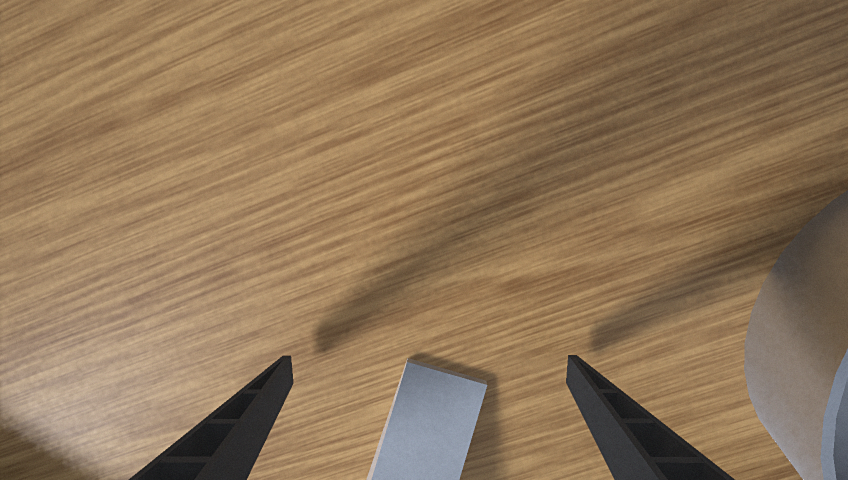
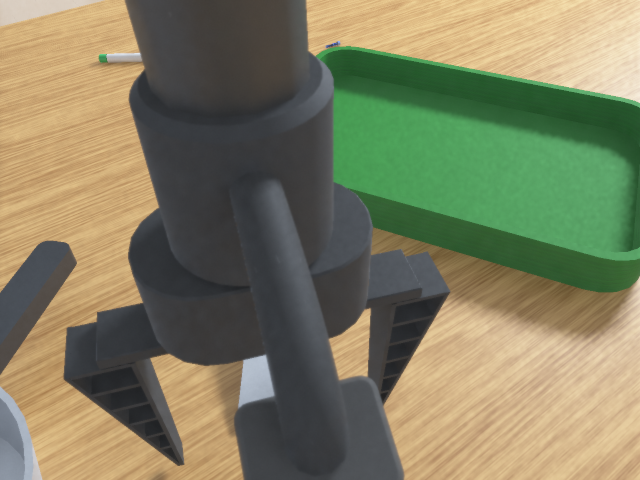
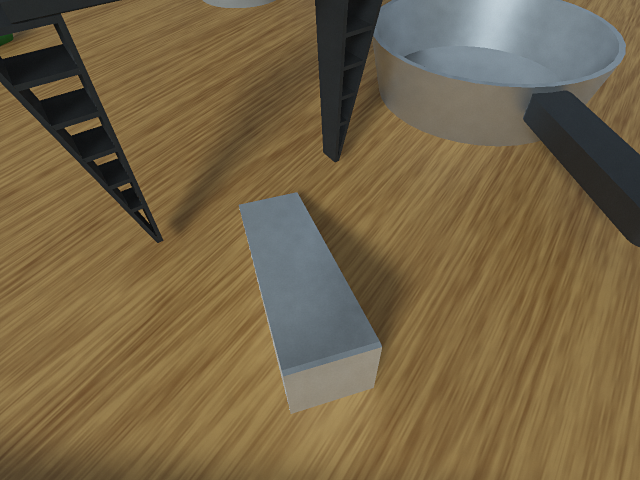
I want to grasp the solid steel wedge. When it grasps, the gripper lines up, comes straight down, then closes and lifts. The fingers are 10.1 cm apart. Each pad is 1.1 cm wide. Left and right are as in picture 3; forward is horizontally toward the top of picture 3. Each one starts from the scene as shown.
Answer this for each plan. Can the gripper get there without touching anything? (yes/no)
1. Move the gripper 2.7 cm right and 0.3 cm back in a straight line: yes
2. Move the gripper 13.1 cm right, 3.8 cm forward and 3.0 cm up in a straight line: no
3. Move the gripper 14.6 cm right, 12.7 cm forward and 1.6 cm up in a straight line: no
